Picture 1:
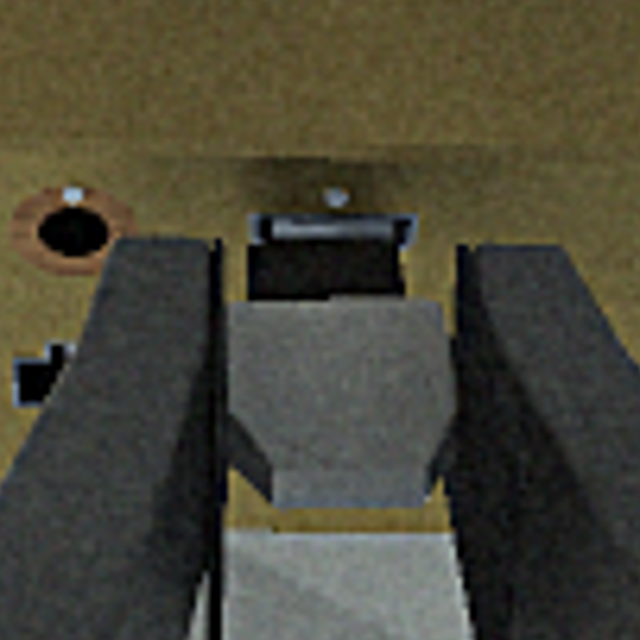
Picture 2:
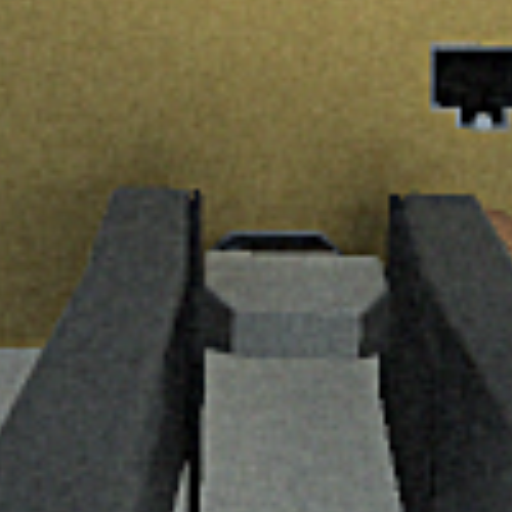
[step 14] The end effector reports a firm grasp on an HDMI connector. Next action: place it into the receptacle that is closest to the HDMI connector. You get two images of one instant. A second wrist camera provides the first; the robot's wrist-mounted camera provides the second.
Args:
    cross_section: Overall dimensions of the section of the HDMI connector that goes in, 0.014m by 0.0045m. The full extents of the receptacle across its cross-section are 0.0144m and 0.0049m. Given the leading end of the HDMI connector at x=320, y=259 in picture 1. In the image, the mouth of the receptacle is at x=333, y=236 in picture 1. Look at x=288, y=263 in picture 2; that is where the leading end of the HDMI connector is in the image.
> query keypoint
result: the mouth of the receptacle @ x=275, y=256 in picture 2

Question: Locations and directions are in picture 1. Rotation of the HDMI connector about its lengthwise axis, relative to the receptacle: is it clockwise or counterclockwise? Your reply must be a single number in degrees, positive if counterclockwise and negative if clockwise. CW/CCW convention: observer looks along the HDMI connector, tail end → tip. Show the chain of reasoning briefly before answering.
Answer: Across its tip, its midline runs from x=245, y=259 to x=395, y=258
Matched to the receptacle, that would run from x=245, y=260 to x=395, y=258
So it's rolled about 0°
Answer: 0
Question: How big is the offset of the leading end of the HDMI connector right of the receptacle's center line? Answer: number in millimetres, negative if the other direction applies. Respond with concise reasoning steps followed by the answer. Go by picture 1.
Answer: Tip at x=320, y=259, receptacle at x=333, y=236
Gap along the axis ≈ 3.1 mm
Pushed straight in, it lands at x=319, y=234
Its miss has a component of 13.7 px left
Scale that way ≈ 10.59 px/mm
Offset = 13.7 / 10.59 = 1.3 mm
Answer: -1.3
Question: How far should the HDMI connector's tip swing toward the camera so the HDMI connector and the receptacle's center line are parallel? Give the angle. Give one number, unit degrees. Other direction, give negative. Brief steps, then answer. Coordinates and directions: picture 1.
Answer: Tip at x=320, y=259
20 mm back along its center line: x=340, y=419
If it were straight, that would be at x=330, y=431
The difference has a component of 11.1 px toward the camera
At about 7.7 px/mm, that's 11.1 / 7.7 = 1.4 mm
Its tail end leans asin(1.4 / 20) = 4° that way, so its tip points away from the camera
Answer: 4
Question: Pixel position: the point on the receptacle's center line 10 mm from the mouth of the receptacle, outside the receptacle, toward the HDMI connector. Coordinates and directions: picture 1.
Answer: x=338, y=316
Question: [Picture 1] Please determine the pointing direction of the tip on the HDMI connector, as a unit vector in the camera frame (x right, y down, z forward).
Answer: [-0.05, -0.49, 0.87]
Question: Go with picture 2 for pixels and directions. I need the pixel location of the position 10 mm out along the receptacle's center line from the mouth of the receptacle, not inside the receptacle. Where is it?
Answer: x=281, y=272
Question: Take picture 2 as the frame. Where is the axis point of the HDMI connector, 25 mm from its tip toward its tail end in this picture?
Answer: x=295, y=327
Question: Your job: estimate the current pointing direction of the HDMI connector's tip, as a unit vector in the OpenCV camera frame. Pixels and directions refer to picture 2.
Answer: [0.02, 0.00, 1.00]
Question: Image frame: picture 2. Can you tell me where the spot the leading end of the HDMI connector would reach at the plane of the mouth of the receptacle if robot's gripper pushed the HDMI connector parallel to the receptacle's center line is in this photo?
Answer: x=286, y=258
